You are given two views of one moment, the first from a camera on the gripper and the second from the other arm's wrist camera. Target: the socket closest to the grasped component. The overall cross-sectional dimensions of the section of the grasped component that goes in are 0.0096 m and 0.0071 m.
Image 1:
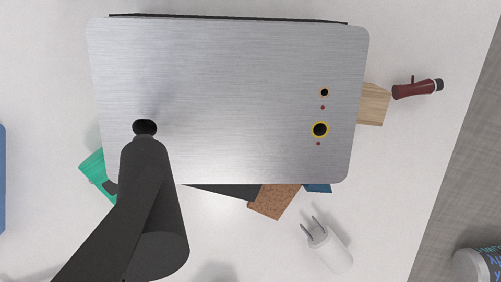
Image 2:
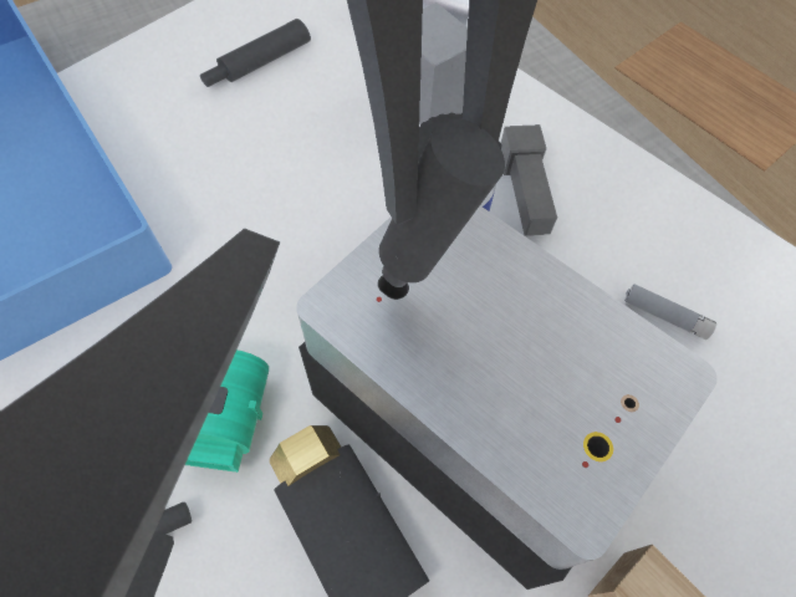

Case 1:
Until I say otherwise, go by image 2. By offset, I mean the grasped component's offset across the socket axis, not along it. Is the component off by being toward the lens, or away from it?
Toward the lens, 2.8 mm.
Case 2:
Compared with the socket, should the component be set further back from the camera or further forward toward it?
Further back
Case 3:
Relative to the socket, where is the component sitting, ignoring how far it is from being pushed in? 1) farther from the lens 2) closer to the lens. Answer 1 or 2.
2
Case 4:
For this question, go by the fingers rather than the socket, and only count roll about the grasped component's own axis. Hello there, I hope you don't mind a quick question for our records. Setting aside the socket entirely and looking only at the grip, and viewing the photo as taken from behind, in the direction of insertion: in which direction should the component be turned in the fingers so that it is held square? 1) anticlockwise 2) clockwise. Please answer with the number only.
2
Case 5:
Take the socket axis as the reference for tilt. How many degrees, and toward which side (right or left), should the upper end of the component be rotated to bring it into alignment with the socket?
11° to the left
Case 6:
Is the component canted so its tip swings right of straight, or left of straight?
Left
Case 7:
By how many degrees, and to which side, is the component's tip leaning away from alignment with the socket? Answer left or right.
11 degrees, left
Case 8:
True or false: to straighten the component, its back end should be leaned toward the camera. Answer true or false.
false
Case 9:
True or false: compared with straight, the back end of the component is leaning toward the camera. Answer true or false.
true
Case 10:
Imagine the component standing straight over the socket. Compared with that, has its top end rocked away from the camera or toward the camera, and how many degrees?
Toward the camera, 9 degrees.
